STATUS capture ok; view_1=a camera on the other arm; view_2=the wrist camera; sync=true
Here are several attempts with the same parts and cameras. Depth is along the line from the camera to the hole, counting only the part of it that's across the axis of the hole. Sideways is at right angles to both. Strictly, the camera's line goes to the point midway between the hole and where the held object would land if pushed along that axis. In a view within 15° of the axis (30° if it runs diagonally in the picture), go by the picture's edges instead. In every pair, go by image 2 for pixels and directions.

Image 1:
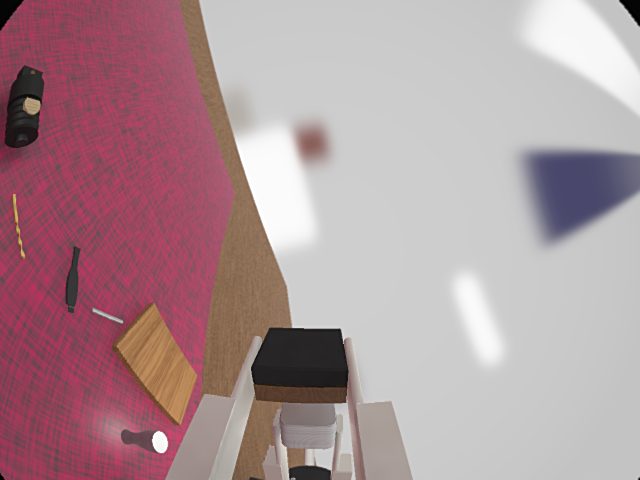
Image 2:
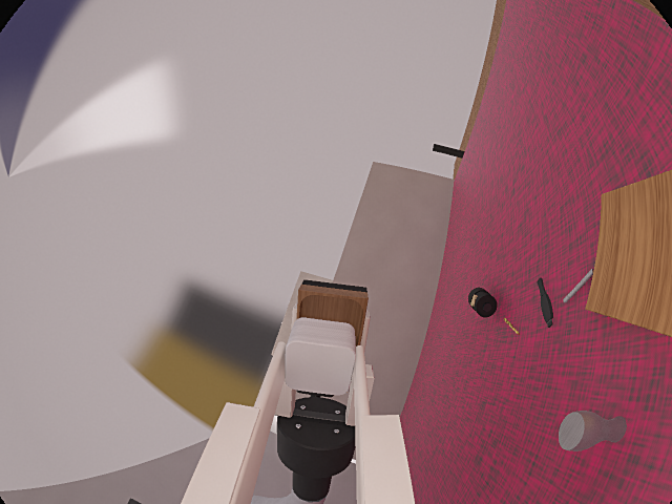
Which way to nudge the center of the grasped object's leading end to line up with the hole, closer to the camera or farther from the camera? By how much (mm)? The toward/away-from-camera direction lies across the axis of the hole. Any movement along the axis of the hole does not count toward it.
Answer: 1 mm farther

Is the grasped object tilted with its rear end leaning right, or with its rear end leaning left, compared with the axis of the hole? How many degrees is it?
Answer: 1.9° right

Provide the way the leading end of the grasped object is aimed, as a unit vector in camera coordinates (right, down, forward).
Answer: [0.03, -0.31, 0.95]

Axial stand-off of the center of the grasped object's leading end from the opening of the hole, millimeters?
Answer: 28 mm

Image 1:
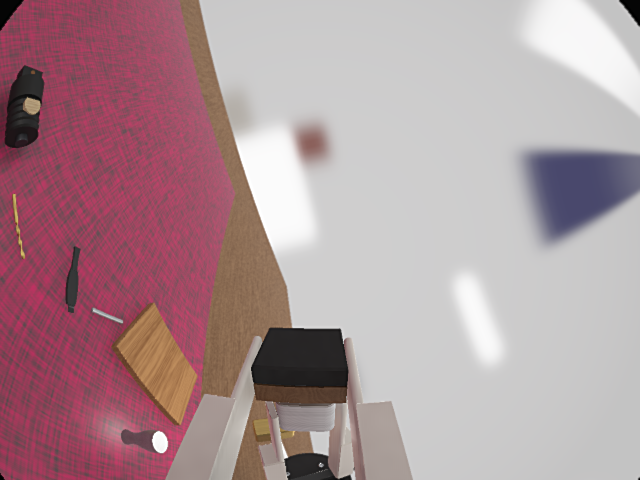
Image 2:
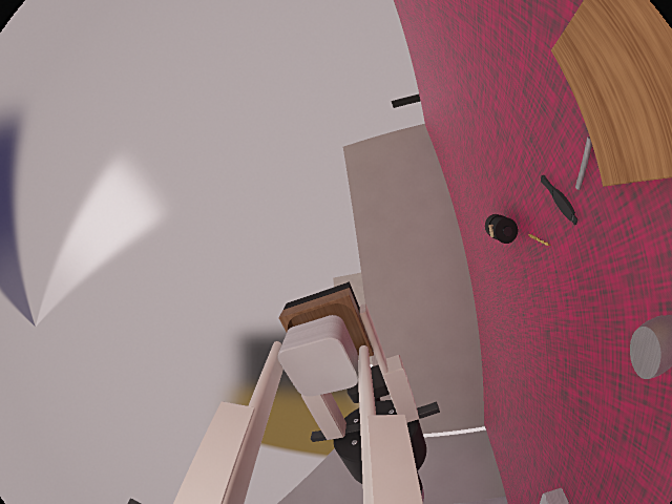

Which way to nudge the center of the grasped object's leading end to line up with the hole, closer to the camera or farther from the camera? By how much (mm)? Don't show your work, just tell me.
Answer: 1 mm farther

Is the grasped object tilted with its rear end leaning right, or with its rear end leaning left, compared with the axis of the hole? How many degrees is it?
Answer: 0.2° right

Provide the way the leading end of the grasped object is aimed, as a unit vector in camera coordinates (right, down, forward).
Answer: [0.04, -0.30, 0.95]

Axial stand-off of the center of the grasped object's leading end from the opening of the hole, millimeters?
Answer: 10 mm

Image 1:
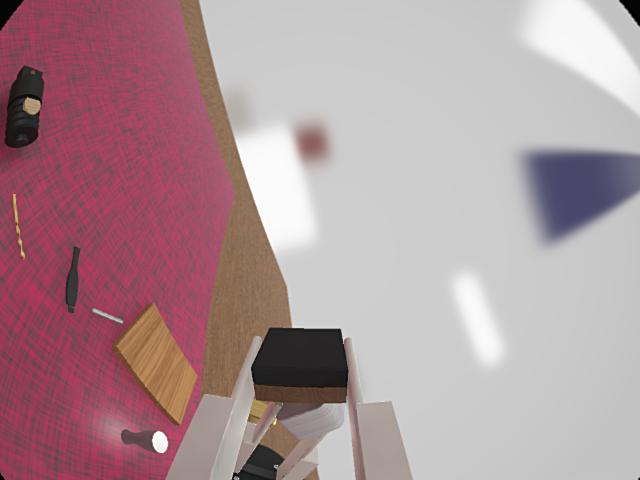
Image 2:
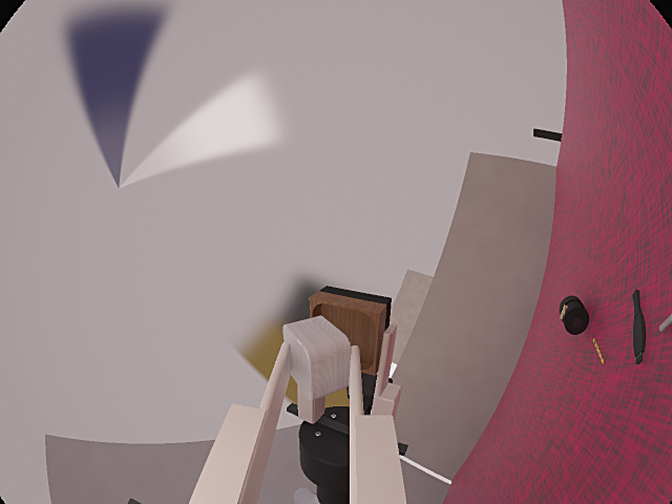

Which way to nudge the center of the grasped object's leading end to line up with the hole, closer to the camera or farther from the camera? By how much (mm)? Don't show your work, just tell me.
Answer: 2 mm farther

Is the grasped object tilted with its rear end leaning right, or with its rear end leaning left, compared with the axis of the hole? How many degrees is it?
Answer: 25.8° left

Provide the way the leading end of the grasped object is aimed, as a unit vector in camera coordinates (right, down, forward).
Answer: [0.85, -0.14, 0.50]

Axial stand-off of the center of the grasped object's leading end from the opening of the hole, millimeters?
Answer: 15 mm

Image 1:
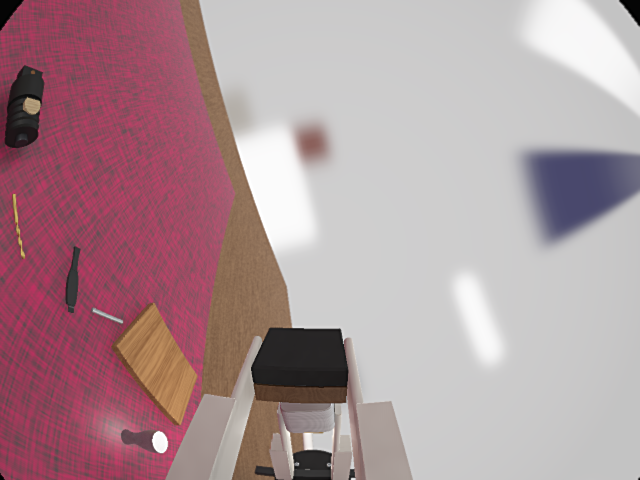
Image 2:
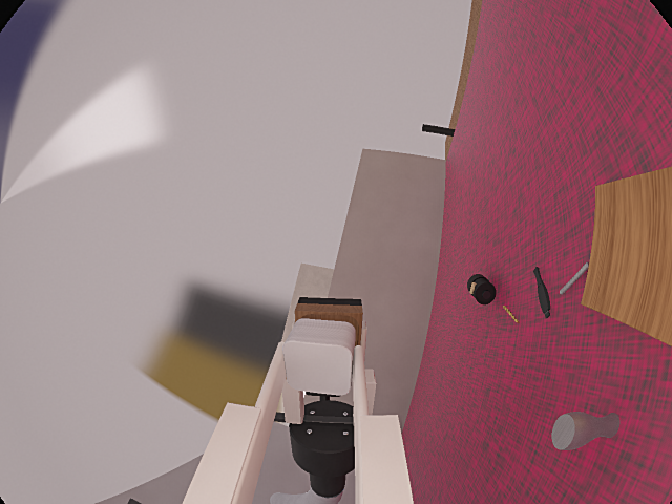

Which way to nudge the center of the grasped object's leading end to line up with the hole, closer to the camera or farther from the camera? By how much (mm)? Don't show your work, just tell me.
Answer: 17 mm farther

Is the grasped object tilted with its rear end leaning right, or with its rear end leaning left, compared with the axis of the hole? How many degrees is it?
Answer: 6.1° left

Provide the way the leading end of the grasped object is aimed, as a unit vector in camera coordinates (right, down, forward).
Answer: [0.14, -0.31, 0.94]

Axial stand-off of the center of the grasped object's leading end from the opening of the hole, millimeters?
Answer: 29 mm
